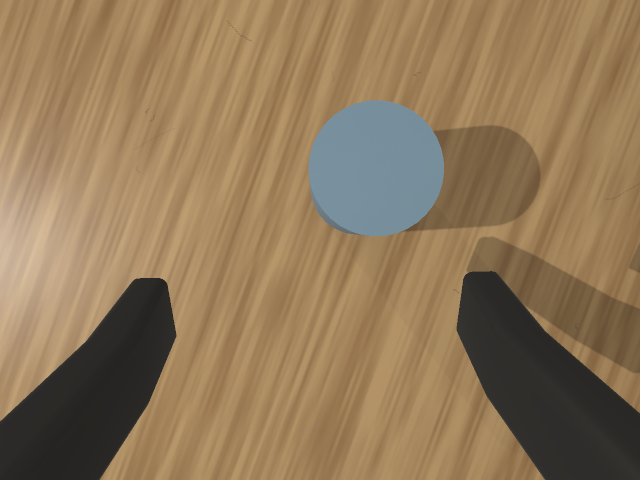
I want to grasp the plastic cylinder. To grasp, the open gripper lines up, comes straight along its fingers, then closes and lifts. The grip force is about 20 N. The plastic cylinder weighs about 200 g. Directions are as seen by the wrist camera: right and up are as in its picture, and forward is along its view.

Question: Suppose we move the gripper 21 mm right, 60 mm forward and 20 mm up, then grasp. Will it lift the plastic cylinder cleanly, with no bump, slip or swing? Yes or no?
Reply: No

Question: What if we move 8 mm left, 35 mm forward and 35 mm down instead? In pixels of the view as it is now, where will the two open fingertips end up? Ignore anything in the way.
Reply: (180, 397) and (408, 391)

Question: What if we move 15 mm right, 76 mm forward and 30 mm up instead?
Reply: (261, 216) and (443, 212)

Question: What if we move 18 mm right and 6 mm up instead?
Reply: (237, 290) and (524, 284)

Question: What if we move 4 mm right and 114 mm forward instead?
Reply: (249, 278) and (403, 275)

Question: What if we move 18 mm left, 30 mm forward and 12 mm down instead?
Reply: (147, 333) and (381, 328)

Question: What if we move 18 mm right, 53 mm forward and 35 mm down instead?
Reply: (261, 381) and (466, 376)

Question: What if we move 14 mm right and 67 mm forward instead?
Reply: (255, 287) and (445, 283)

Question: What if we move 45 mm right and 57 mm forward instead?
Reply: (331, 289) and (532, 285)
